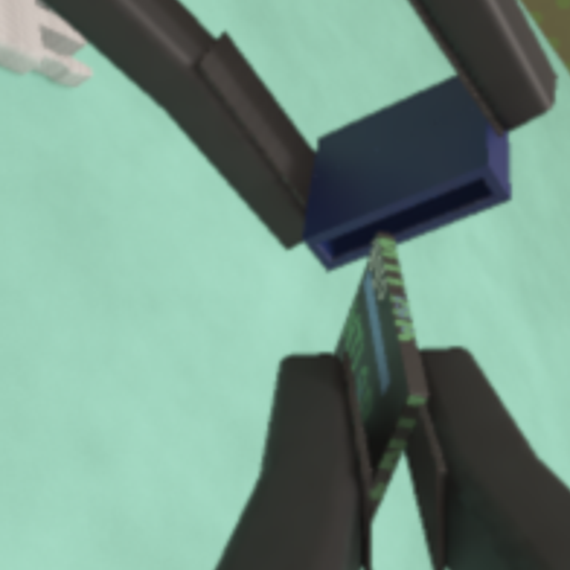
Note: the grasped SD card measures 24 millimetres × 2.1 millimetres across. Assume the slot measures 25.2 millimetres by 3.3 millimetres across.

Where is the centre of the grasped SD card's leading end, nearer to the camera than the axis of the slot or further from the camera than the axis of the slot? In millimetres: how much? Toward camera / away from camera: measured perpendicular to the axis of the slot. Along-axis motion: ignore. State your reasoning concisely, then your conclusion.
Leading end at (357, 310), slot at (403, 221)
Gap along the axis ≈ 13.9 mm
Pushed straight in, it lands at (364, 238)
Its miss has a component of 20.6 px further from the camera
Scale that way ≈ 5.45 px/mm
Offset = 20.6 / 5.45 = 3.8 mm
=> 3.8 mm further
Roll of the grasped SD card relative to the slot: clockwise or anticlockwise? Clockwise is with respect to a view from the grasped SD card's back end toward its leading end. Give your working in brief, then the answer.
Across its leading end, its midline runs from (349, 308) to (364, 311)
Matched to the slot, that would run from (352, 304) to (361, 315)
So it's rolled about 41° anticlockwise
=> anticlockwise
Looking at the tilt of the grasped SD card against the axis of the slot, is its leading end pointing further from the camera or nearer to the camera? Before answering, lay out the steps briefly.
Leading end at (357, 310)
30 mm back along its center line: (380, 466)
If it were straight, that would be at (338, 500)
The difference has a component of 31.4 px nearer to the camera
At about 5.39 px/mm, that's 31.4 / 5.39 = 5.8 mm
Its back end leans asin(5.8 / 30) = 11° that way, so its leading end points further from the camera
=> further
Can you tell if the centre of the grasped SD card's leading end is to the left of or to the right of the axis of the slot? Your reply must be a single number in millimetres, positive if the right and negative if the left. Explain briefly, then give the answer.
Leading end at (357, 310), slot at (403, 221)
Gap along the axis ≈ 13.9 mm
Pushed straight in, it lands at (364, 238)
Its miss has a component of 37.9 px to the left
Scale that way ≈ 7.3 px/mm
Offset = 37.9 / 7.3 = 5.2 mm
=> -5.2
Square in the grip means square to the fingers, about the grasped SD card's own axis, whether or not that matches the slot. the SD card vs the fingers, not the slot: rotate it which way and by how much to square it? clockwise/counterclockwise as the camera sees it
counterclockwise, 18°
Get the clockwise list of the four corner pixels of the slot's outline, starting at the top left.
(319, 245), (481, 178), (493, 196), (331, 260)
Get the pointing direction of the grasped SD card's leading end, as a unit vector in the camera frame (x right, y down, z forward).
[-0.04, -0.55, 0.83]
